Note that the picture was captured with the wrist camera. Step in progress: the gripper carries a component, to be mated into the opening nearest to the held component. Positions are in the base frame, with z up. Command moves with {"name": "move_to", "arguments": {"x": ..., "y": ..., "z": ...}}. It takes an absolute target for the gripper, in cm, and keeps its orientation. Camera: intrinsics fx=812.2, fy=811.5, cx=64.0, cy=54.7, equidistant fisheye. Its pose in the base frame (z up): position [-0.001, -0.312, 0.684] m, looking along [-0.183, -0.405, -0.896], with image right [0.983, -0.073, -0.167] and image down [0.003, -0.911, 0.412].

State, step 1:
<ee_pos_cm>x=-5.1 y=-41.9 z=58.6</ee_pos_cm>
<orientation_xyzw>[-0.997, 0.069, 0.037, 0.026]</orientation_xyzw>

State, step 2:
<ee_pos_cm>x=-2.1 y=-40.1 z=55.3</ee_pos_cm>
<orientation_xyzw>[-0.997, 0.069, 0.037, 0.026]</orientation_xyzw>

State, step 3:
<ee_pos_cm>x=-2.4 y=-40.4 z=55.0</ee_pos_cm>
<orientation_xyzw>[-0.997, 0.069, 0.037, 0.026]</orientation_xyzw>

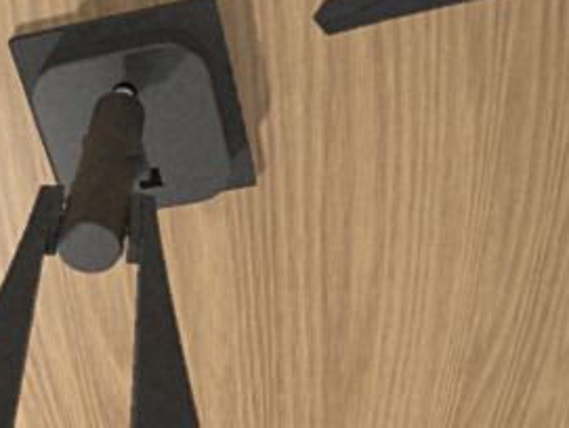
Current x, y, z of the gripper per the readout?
x=-2.4 y=-40.4 z=55.0

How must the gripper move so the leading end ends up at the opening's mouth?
{"name": "move_to", "arguments": {"x": -2.4, "y": -40.3, "z": 54.9}}

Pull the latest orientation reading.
[-0.997, 0.069, 0.037, 0.026]
